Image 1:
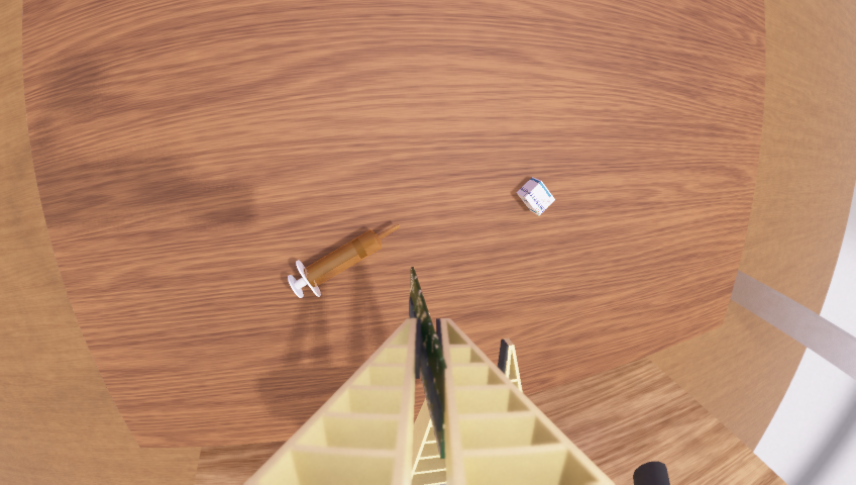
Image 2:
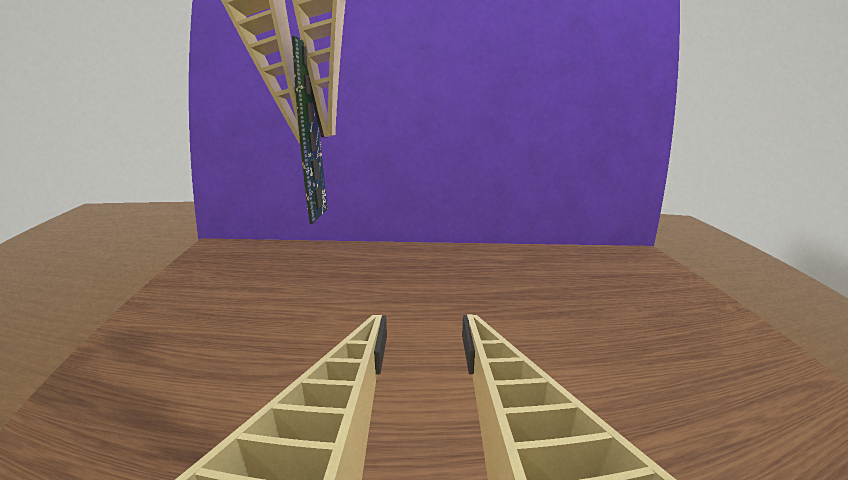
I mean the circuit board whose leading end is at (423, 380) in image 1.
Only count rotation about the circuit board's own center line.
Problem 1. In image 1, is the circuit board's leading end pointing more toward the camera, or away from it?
away

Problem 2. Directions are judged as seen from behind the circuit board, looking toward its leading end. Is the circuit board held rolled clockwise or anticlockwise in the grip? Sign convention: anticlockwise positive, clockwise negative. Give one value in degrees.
9
